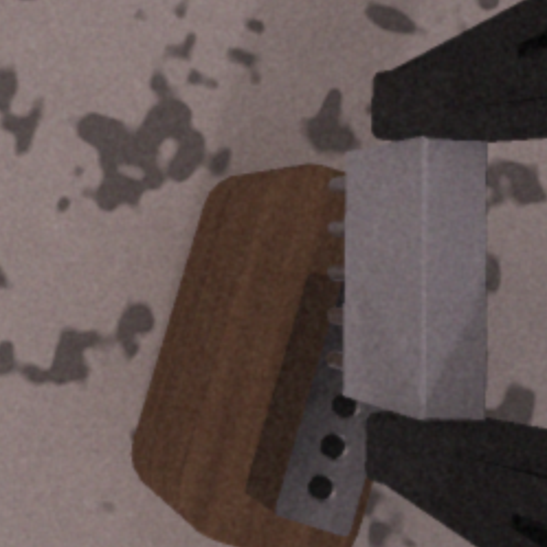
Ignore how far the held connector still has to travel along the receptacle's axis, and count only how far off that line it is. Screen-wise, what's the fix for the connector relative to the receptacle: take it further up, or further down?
Take it further down on the screen.
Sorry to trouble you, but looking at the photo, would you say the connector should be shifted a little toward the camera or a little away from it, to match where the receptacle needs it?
away
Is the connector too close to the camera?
Yes.
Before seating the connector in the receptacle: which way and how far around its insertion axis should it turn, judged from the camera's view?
clockwise 15°
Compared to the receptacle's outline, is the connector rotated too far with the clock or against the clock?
against
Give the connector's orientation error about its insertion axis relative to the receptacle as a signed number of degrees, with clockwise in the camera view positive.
-15°
